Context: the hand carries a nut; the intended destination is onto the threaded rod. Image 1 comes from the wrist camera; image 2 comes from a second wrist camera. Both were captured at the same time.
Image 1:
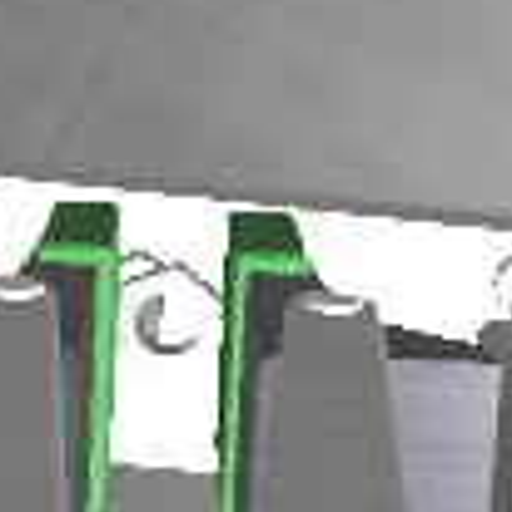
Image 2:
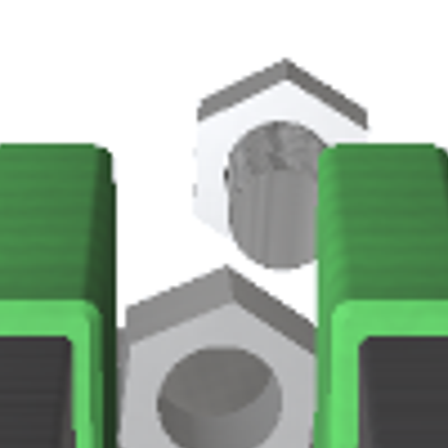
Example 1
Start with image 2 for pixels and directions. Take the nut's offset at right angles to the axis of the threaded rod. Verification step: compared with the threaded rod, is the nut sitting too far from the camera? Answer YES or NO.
YES
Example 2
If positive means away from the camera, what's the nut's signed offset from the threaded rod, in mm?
+4.5 mm
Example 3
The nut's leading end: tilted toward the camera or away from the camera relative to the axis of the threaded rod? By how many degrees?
toward, 4.3°
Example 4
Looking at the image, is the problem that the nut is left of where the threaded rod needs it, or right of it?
It's left of it.
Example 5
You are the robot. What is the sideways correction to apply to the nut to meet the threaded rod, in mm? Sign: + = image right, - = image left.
+3.9 mm
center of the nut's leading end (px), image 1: (171,313)
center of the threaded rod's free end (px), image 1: (133,328)
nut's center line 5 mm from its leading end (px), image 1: (167,323)
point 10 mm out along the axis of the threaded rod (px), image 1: (130,357)
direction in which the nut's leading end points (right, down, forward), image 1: [0.02, -0.16, 0.99]
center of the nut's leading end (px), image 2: (213,361)
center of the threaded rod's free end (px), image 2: (283,220)
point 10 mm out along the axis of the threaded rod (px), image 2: (286,281)
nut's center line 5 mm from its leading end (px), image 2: (219,402)
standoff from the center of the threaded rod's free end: 9.4 mm
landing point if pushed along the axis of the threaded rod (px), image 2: (213,301)
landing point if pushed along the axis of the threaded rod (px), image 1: (172,288)
